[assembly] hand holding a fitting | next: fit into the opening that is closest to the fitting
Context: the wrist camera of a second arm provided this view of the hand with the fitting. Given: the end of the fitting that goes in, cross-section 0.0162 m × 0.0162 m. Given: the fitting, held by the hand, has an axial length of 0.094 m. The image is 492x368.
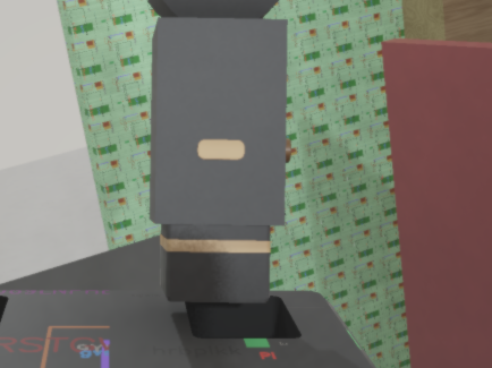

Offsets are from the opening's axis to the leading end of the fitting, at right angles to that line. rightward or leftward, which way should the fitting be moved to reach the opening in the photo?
rightward
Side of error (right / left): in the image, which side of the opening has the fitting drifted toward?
Left
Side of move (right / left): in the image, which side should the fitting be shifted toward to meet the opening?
Right
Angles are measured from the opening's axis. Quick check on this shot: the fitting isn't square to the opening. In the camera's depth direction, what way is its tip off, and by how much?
Toward the camera, 14°
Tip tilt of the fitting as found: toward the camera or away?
As found, the tip is tilted 14° toward the camera.
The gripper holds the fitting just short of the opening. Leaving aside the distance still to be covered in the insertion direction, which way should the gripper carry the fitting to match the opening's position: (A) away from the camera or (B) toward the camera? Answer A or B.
A
